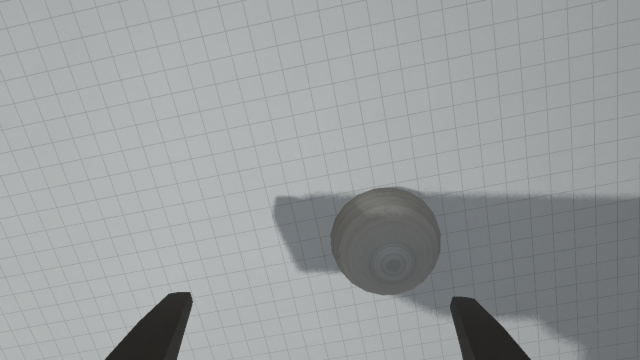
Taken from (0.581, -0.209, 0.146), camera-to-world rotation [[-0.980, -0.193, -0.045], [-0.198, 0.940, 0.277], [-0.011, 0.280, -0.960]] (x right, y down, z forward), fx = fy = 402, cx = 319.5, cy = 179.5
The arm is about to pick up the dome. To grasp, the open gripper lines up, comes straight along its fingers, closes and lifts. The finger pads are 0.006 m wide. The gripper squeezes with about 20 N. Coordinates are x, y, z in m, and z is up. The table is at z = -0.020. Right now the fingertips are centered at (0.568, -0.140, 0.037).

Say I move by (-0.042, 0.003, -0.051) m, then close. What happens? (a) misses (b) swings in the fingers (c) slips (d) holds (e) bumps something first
d

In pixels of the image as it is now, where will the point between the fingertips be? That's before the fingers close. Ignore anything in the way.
(414, 257)

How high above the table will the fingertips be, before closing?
0.007 m

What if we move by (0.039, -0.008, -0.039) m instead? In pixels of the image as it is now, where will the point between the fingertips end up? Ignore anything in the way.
(227, 207)

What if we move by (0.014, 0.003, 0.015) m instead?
(267, 328)

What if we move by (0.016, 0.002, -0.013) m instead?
(274, 272)

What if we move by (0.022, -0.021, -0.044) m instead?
(279, 180)
